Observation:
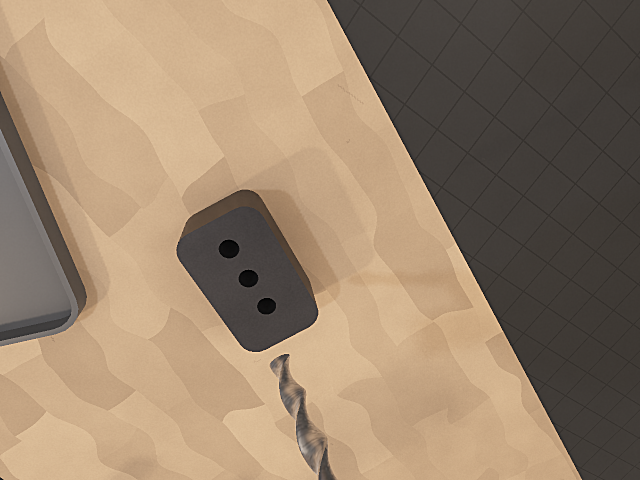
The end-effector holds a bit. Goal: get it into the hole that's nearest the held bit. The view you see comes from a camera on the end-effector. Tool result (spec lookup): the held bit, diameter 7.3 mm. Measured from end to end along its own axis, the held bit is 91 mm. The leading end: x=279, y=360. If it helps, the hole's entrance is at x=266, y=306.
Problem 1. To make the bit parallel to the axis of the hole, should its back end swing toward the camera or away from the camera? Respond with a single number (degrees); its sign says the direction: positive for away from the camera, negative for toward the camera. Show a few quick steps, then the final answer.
Leading end at x=279, y=360
30 mm back along its center line: x=306, y=426
If it were straight, that would be at x=287, y=432
The difference has a component of 2.1 px toward the camera
At about 3.0 px/mm, that's 2.1 / 3.0 = 0.7 mm
Its back end leans asin(0.7 / 30) = 1° that way, so its leading end points away from the camera
=> 1
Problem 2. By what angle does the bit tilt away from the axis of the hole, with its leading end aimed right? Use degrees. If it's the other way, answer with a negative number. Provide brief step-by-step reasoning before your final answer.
Leading end at x=279, y=360
30 mm back along its center line: x=306, y=426
If it were straight, that would be at x=287, y=432
The difference has a component of 19.9 px right
At about 3.92 px/mm, that's 19.9 / 3.92 = 5.1 mm
Its back end leans asin(5.1 / 30) = 10° that way, so its leading end points left
=> -10
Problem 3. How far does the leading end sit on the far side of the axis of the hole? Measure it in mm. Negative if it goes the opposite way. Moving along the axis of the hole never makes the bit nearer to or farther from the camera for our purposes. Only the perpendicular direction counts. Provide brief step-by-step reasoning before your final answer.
Leading end at x=279, y=360, hole at x=266, y=306
Gap along the axis ≈ 41.3 mm
Pushed straight in, it lands at x=273, y=297
Its miss has a component of 8.0 px toward the camera
Scale that way ≈ 2.17 px/mm
Offset = 8.0 / 2.17 = 3.7 mm
=> -3.7
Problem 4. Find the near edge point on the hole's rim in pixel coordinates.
x=265, y=297
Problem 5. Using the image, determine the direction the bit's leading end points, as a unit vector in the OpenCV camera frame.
[-0.31, -0.32, 0.89]
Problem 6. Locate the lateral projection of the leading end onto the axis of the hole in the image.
x=271, y=371
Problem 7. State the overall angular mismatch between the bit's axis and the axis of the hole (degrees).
10°
